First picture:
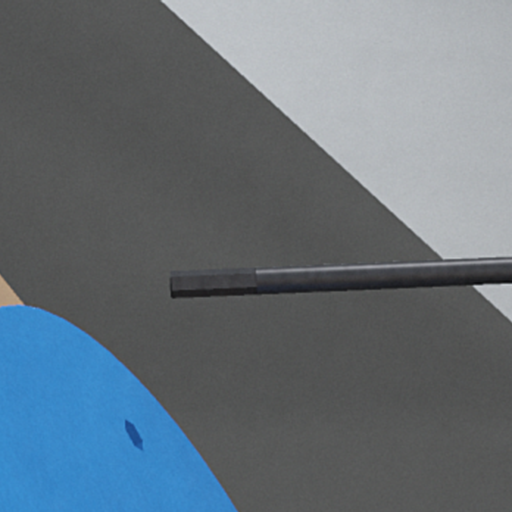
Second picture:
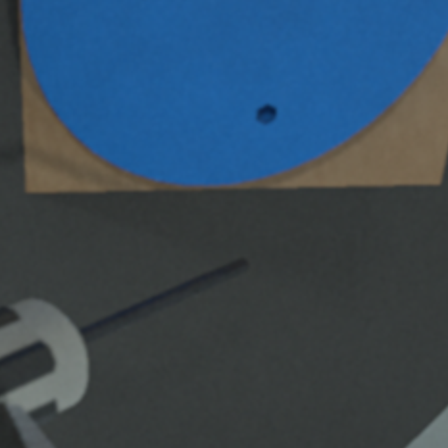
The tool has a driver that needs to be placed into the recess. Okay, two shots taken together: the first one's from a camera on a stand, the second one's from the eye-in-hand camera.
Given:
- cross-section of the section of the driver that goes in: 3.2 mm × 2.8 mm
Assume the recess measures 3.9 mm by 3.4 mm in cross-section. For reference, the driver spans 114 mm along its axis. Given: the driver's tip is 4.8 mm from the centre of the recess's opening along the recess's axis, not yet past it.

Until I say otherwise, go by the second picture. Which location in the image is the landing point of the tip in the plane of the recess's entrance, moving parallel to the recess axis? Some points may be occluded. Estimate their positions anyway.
(244, 256)
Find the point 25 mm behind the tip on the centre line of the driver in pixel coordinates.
(159, 302)
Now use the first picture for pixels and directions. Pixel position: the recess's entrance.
(134, 435)
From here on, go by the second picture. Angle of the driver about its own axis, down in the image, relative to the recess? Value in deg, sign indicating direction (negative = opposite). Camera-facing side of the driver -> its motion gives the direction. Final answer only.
6
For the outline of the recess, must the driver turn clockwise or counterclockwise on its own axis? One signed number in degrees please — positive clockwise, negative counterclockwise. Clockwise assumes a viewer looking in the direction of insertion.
-6
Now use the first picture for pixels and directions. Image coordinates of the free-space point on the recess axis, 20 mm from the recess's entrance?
(297, 344)
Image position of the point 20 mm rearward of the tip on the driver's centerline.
(341, 277)
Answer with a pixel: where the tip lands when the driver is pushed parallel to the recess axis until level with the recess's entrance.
(135, 304)
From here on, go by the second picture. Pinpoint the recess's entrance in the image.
(266, 114)
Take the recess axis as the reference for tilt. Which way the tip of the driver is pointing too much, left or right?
It points too much to the right.
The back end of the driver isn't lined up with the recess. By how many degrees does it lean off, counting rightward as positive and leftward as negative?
-31°
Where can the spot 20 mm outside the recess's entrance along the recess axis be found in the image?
(260, 138)
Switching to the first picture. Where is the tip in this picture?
(170, 284)
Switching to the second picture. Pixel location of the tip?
(243, 264)
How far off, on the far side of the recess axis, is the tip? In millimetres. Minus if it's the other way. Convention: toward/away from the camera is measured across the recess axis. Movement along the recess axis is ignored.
28.2
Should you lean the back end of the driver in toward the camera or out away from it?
toward
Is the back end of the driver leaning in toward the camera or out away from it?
away
